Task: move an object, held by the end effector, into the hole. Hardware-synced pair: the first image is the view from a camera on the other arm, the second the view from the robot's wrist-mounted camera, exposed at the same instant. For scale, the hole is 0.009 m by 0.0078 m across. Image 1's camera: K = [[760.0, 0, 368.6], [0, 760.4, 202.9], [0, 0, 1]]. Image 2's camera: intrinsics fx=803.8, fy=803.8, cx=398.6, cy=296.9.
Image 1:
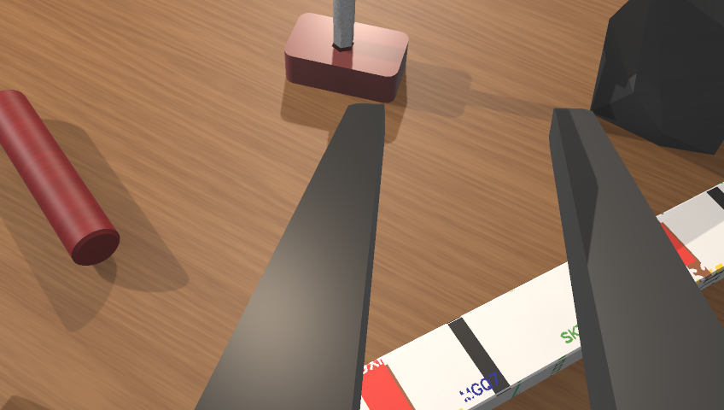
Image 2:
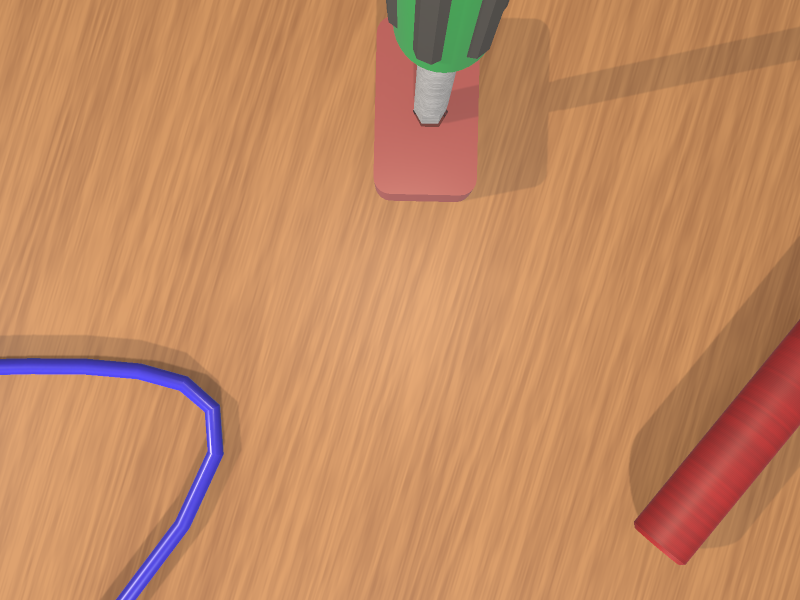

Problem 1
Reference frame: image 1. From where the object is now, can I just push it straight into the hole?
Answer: Yes. It's lined up and straight, so push it straight in.
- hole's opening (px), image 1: x=342, y=44
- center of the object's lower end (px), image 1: x=343, y=42
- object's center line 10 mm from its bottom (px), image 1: x=343, y=21
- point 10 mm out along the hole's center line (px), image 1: x=343, y=24
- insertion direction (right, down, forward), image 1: [-0.04, 0.59, 0.81]
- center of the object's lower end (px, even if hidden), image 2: x=429, y=110
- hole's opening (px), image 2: x=430, y=111
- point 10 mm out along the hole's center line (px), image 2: x=432, y=101
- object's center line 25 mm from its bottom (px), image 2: x=434, y=83
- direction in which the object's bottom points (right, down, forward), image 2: [0.00, 0.00, 1.00]
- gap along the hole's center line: 1.1 mm
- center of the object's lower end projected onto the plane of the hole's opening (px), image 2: x=429, y=111
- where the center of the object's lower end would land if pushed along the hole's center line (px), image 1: x=343, y=44
